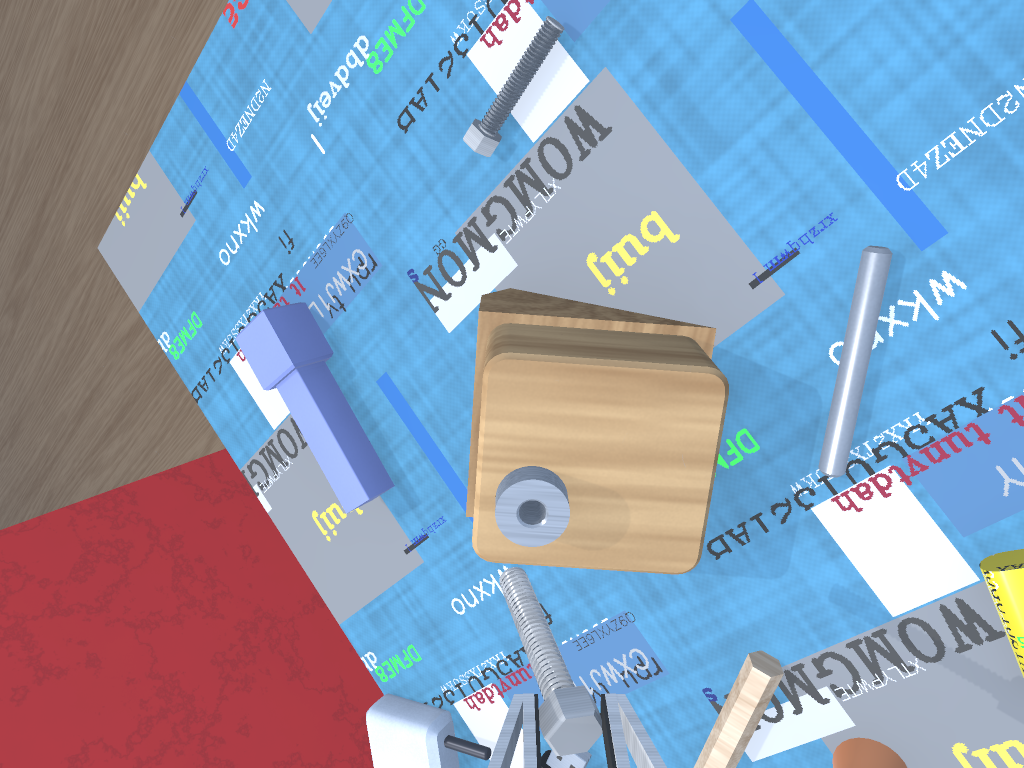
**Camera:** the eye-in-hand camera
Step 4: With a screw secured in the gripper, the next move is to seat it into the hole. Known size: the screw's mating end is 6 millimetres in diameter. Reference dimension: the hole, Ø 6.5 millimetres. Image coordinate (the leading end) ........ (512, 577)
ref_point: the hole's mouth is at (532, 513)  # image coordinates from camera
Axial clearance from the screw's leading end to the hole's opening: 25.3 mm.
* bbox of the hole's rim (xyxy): [518, 501, 546, 526]
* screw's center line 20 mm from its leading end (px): (540, 646)
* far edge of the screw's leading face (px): (512, 589)
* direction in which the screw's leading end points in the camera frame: [-0.25, -0.42, 0.87]
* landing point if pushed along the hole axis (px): (512, 519)
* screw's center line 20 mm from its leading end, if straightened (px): (512, 637)
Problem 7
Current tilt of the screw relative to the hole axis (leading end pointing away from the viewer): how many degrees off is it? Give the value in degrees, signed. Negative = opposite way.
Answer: -8
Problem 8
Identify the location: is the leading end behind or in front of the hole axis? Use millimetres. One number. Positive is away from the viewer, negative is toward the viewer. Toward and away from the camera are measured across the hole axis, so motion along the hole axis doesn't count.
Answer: 1.4
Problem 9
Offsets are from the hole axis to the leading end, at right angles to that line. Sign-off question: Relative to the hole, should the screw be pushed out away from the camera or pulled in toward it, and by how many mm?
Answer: In toward the camera, 1.4 mm
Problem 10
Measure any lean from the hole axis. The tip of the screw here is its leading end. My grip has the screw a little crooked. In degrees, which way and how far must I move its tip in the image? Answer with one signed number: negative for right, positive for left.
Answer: -15°
